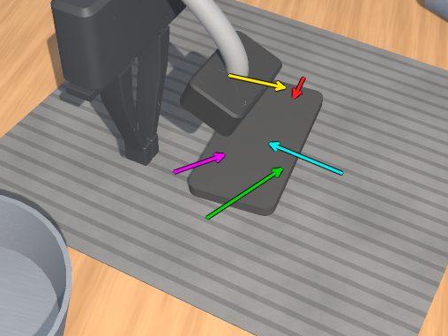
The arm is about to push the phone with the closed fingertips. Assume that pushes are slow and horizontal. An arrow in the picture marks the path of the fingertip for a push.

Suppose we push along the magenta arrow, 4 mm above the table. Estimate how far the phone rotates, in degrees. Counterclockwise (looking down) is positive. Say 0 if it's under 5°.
12
